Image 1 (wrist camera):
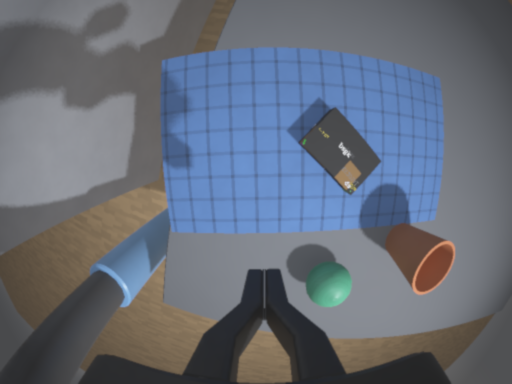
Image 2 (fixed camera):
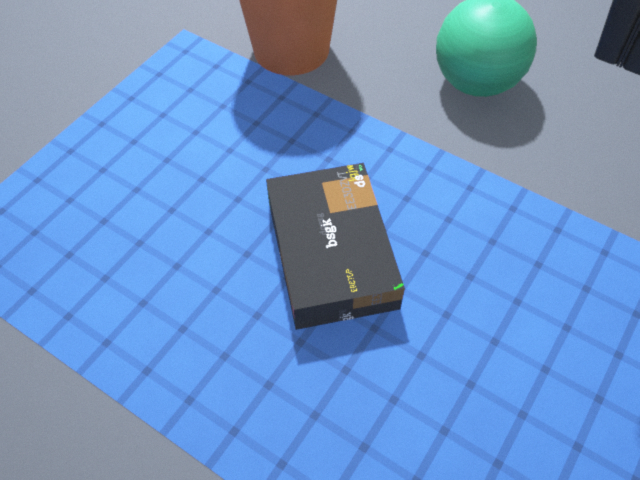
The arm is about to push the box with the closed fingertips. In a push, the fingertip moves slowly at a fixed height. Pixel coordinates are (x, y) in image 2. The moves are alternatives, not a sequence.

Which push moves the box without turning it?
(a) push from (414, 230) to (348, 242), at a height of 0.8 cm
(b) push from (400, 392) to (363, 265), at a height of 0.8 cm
(a)

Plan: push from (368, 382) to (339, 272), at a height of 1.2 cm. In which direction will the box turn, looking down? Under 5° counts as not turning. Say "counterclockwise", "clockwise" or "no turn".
no turn

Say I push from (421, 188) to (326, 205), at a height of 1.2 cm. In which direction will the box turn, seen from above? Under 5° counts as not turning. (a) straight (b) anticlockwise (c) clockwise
b

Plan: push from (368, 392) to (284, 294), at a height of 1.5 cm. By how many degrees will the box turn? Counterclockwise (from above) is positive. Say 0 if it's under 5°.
-26

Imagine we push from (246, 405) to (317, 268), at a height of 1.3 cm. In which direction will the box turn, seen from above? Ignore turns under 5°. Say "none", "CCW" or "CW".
none

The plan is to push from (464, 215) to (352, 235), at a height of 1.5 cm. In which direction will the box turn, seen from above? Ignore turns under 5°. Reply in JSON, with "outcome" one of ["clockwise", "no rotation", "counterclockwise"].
{"outcome": "no rotation"}

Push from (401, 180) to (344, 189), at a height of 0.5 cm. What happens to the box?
It slides, and turns counterclockwise by about 20° (seen from above).

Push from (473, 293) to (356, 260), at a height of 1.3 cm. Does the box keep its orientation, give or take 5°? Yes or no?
No

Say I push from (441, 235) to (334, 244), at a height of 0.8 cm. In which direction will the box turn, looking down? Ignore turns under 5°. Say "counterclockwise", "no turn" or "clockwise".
no turn

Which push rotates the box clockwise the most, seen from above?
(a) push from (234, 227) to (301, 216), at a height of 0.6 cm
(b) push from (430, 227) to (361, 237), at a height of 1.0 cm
(a)

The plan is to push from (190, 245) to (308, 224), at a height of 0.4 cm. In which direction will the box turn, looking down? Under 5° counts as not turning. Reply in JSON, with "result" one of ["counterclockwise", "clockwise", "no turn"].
{"result": "clockwise"}

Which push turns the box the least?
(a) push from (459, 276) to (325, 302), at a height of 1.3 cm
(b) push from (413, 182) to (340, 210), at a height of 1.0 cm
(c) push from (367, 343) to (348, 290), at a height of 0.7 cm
(c)
